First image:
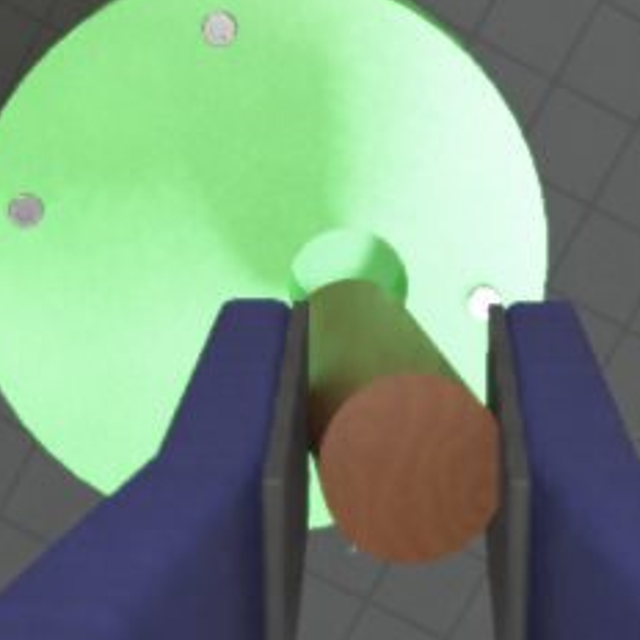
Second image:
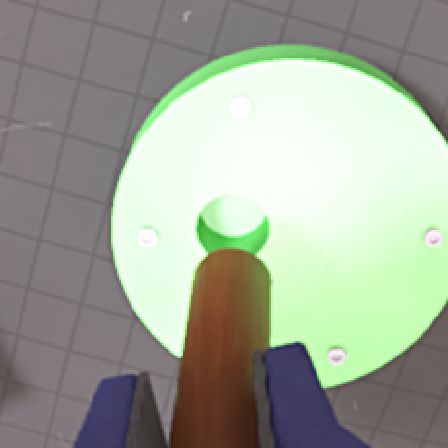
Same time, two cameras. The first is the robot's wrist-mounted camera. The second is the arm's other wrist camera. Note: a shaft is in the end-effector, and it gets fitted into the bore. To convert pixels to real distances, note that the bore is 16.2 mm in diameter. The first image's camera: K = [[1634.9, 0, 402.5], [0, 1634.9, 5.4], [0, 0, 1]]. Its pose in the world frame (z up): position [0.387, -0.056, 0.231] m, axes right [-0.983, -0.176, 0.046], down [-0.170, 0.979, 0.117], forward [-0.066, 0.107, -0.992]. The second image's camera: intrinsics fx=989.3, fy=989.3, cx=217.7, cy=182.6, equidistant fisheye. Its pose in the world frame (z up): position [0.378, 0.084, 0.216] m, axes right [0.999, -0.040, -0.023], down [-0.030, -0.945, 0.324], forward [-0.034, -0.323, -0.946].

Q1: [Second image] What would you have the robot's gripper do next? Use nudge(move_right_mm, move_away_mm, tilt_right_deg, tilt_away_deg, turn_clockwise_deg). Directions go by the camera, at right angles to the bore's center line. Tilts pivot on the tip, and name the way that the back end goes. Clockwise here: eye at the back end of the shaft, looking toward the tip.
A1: nudge(-0.1, -0.7, 2, -10, 0)
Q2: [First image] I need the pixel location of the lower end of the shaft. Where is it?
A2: [351, 343]
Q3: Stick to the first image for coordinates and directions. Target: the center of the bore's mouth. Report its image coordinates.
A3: [348, 286]
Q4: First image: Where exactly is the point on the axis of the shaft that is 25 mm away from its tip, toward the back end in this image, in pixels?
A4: [371, 384]
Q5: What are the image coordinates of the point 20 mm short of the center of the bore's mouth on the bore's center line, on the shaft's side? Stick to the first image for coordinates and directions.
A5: [350, 334]
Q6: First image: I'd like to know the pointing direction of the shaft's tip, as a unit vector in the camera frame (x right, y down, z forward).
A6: [-0.11, 0.04, 0.99]
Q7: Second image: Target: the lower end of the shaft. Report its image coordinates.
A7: [231, 282]
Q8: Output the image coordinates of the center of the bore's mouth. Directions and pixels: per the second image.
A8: [232, 228]
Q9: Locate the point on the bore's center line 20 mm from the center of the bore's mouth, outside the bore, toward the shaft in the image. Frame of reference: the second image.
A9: [231, 266]
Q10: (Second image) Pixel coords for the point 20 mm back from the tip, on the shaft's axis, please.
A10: [226, 346]
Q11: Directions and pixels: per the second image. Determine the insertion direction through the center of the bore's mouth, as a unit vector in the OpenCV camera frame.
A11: [0.02, -0.32, 0.95]
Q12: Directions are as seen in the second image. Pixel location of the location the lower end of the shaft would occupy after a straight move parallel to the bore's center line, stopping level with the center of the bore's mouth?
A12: [233, 232]
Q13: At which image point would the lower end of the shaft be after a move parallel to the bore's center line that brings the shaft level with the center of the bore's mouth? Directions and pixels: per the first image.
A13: [348, 281]
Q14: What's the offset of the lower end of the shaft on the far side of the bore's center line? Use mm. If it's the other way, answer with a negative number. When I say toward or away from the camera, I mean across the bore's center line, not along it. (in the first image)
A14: -0.8
